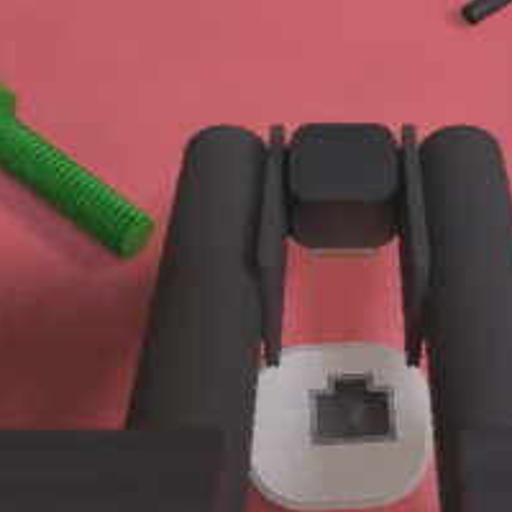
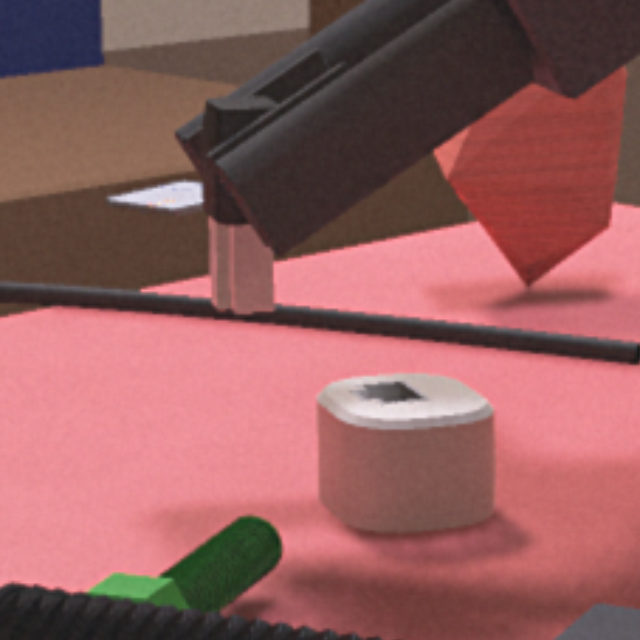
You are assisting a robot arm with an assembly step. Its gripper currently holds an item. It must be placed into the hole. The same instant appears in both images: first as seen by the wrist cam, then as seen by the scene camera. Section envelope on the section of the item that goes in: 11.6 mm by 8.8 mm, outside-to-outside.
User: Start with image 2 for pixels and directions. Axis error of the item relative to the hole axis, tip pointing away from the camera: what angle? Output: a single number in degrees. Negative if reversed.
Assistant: 0
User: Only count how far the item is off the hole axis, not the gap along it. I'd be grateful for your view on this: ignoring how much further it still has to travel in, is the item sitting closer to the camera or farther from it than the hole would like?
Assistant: closer
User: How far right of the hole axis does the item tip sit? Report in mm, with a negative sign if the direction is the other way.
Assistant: -24
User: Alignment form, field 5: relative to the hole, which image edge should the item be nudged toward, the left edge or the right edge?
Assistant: Right edge
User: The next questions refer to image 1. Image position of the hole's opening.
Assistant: (352, 415)
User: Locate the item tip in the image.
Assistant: (343, 238)
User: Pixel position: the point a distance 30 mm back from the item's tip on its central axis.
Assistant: (343, 171)
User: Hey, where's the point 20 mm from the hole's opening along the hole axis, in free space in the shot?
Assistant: (353, 400)
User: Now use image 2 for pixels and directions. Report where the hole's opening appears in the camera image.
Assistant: (393, 392)
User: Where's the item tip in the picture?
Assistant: (247, 304)
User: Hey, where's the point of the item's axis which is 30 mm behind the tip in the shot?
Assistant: (243, 126)
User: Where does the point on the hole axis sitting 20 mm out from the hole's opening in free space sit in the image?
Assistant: (392, 278)
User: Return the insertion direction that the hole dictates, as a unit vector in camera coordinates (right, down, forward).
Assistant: [-0.01, 0.96, 0.28]
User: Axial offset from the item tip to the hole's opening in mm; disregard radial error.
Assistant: 18 mm
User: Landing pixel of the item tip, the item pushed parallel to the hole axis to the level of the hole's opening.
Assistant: (249, 406)
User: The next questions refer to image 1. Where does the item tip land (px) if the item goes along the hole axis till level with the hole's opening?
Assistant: (343, 266)
